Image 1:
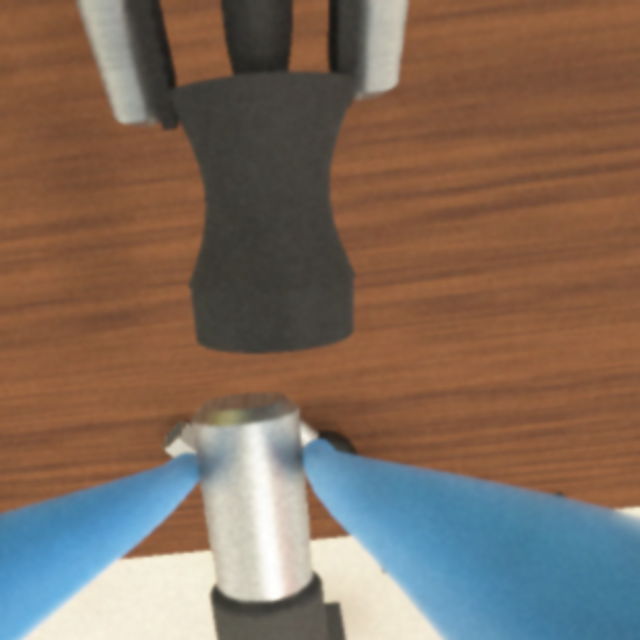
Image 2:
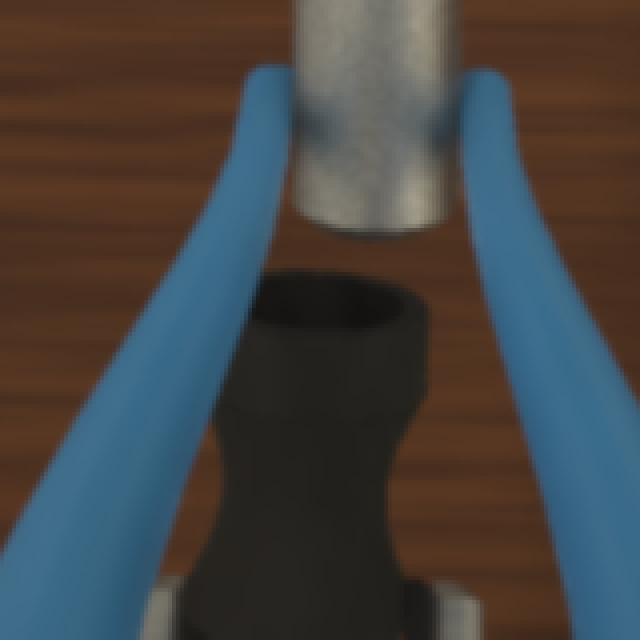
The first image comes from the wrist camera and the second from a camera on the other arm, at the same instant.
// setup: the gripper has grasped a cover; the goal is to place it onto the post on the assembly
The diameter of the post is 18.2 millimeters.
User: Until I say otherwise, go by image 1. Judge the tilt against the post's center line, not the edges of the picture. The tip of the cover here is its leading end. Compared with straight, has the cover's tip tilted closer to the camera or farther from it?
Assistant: Farther from the camera.
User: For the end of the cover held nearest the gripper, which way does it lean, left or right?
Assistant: right
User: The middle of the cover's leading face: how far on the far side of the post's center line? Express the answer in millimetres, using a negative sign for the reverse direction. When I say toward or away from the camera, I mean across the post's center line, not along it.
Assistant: 0.2
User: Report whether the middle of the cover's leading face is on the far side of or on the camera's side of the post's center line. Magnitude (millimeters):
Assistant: far side, 0.2 mm
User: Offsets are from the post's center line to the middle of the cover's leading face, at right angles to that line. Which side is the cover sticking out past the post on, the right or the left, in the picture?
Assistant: right
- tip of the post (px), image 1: [243, 400]
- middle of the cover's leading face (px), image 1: [274, 335]
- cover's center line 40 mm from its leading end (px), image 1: [257, 15]
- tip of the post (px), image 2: [374, 216]
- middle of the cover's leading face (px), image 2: [316, 301]
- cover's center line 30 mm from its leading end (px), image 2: [298, 579]
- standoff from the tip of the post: 9.8 mm
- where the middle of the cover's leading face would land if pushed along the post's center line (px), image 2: [317, 214]
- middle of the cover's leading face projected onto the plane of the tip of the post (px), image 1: [280, 396]
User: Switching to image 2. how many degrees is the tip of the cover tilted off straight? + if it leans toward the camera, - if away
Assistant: -6°
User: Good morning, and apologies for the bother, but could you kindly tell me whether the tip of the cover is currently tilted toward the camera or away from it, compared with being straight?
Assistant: Away
